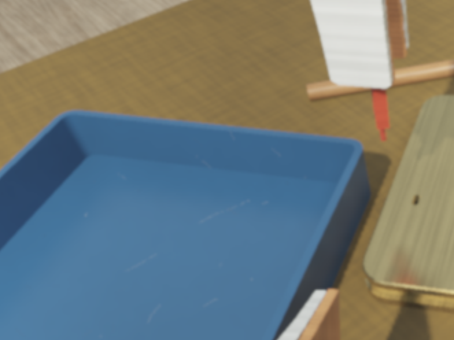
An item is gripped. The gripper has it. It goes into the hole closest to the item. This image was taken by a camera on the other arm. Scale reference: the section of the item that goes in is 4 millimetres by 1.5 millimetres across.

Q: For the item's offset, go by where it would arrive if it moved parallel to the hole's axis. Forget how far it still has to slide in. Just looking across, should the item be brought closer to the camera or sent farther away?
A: closer
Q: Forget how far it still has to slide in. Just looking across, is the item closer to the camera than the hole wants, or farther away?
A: farther away
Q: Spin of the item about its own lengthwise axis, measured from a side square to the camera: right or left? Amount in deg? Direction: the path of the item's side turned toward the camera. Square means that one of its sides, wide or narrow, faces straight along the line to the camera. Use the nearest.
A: Hard to tell from this view: probably between 26.0° left and 11.0° right. A closer look or another angle would help.
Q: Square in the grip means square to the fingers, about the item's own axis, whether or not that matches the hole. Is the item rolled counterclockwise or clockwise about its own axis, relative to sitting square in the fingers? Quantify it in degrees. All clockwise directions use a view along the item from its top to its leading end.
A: Unclear from this view: somewhere between 18.0° counterclockwise and 54.0° counterclockwise. I'd look again from closer, or from another side.
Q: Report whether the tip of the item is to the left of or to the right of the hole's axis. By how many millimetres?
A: 7.2 mm left
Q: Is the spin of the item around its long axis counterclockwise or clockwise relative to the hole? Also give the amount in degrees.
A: Hard to tell from this view: probably between 5.0° counterclockwise and 42.0° counterclockwise. A closer look or another angle would help.
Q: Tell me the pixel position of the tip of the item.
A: (383, 137)
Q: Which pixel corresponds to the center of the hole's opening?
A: (415, 199)
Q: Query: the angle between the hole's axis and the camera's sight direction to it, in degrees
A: 46.3
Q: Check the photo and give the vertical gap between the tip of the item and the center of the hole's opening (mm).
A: 24.4
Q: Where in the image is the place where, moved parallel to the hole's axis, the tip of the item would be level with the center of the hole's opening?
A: (392, 199)
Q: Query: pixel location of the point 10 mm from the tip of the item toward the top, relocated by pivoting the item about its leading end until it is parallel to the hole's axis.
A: (379, 108)
